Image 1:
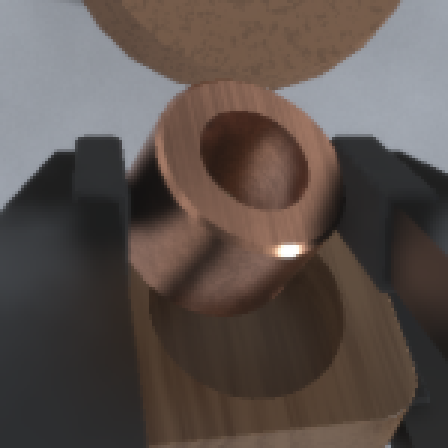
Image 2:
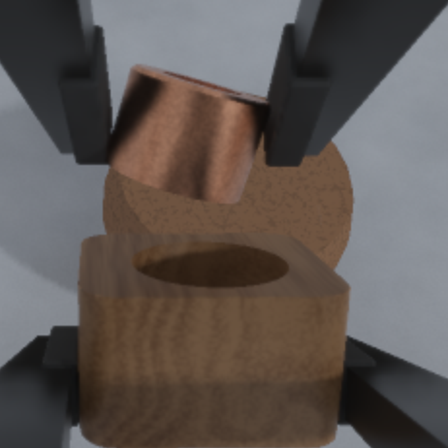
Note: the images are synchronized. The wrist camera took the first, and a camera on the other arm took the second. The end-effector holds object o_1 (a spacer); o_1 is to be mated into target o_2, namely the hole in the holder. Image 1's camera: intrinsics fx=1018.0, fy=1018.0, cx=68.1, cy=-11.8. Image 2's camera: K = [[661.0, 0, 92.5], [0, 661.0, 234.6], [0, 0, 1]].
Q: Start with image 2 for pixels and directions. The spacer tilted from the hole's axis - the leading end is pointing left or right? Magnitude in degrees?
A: 16° left

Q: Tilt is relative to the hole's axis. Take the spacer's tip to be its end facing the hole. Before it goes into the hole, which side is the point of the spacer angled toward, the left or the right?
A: It's angled toward the left.

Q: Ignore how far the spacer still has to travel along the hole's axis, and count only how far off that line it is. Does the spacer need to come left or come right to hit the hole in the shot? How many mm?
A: Right, 6.1 mm

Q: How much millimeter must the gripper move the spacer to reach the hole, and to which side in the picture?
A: 6.1 mm to the right

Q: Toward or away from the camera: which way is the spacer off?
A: Away from the camera

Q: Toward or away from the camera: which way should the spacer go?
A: Toward the camera
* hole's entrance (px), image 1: [246, 302]
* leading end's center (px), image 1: [204, 227]
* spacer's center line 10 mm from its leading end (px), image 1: [236, 183]
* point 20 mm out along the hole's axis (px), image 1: [266, 216]
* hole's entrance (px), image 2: [208, 262]
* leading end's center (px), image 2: [172, 177]
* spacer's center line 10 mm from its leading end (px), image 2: [191, 116]
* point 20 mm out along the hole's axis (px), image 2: [213, 133]
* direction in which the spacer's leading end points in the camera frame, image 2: [-0.26, 0.92, 0.30]
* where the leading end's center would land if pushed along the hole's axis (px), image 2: [170, 255]
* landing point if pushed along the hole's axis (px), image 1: [196, 281]

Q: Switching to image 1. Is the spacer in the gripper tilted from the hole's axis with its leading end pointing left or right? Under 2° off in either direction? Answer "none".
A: left

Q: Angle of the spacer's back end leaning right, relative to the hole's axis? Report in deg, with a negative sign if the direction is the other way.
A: +16

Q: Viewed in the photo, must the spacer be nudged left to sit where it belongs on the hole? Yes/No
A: No
